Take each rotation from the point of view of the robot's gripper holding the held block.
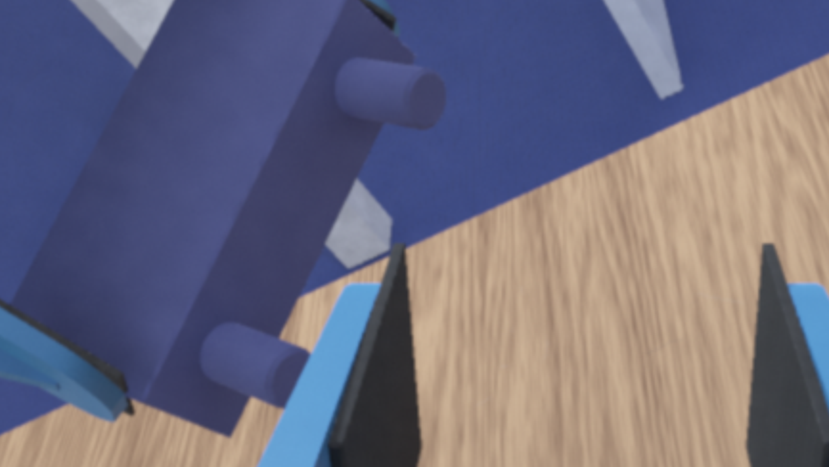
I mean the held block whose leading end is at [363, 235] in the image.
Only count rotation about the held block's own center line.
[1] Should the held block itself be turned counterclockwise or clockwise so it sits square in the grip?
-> counterclockwise
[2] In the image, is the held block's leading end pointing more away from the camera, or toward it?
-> toward
